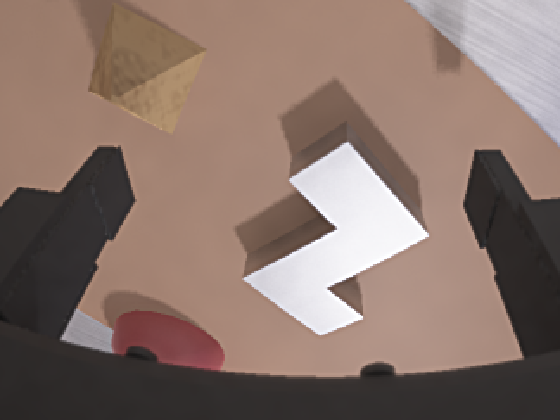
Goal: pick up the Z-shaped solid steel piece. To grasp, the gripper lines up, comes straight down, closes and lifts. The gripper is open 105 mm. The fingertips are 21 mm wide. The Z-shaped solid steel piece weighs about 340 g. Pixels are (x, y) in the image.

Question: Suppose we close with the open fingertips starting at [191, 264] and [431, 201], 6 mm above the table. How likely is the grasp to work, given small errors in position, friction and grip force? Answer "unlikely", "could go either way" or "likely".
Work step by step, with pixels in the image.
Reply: Way in: clear.
The fingers overlap it by 8 mm from their tips.
Width at the pads: 76 mm
Once gripped, the pads press on it head-on.
Weight: about 340 g
Center of mass: [331, 248], 8 mm horizontally from the middle of where it's gripped
The pads can hold that.
Answer: likely
